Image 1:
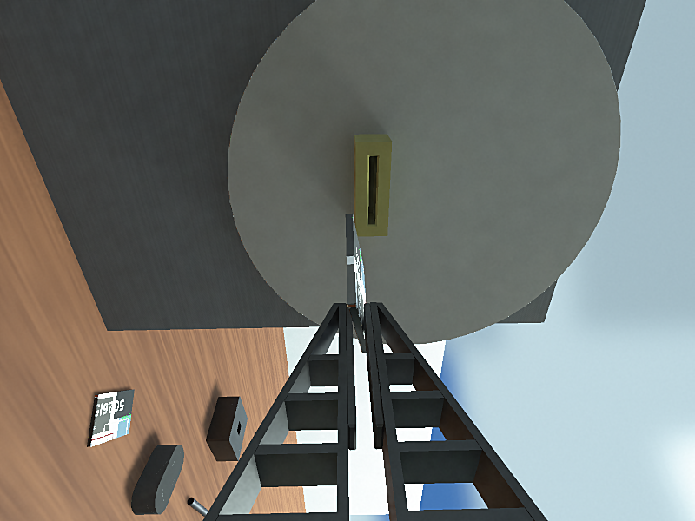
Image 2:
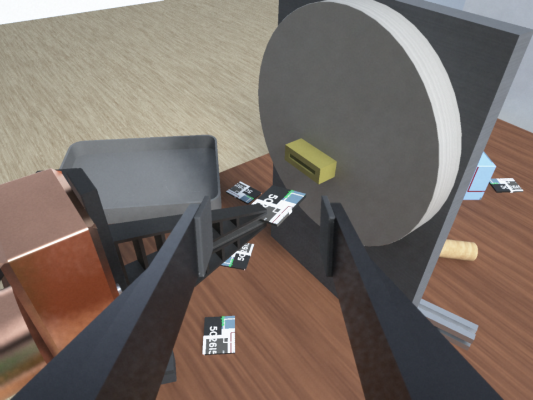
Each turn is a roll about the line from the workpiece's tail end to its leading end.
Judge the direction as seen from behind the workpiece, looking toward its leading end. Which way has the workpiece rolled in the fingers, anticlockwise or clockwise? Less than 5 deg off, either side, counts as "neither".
anticlockwise
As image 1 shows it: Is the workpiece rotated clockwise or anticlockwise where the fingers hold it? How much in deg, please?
anticlockwise, 9.3 deg
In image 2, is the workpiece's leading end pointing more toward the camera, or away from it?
away
